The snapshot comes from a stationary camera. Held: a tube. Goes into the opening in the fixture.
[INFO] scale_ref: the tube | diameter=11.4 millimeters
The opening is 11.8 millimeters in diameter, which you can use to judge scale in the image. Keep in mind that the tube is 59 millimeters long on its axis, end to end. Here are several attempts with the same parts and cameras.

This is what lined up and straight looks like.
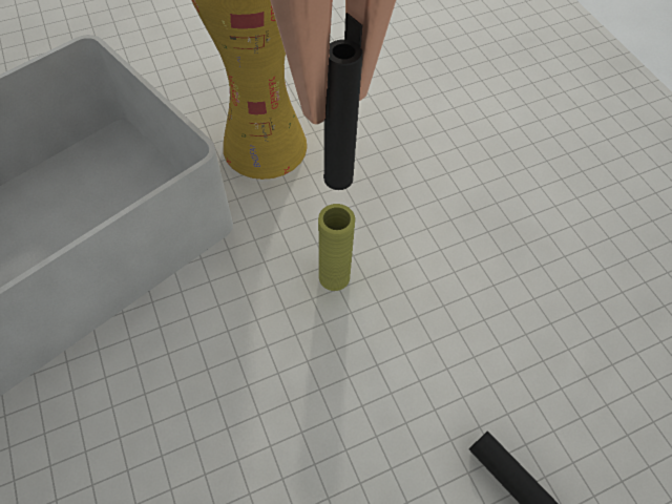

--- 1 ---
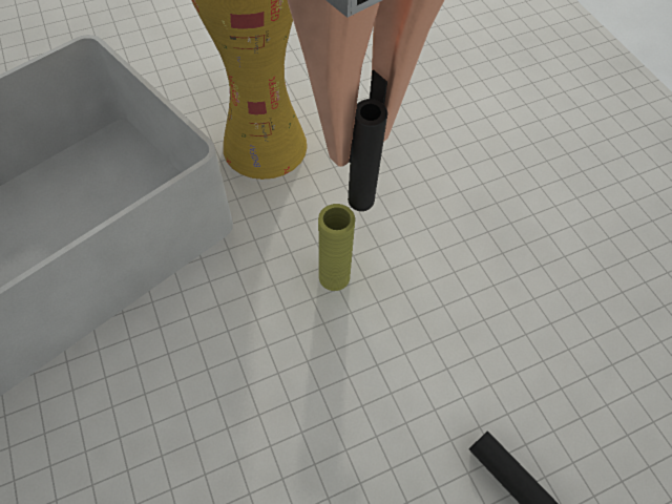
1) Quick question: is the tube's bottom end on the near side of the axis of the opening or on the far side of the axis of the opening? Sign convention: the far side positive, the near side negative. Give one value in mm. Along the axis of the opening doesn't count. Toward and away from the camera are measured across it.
7

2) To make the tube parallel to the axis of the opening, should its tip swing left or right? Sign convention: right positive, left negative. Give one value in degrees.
0

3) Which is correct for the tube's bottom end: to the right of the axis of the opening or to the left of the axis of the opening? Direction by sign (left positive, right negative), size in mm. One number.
-10

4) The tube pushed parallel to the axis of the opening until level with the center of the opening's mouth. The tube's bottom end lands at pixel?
[360, 206]

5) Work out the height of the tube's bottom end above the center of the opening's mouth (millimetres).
5
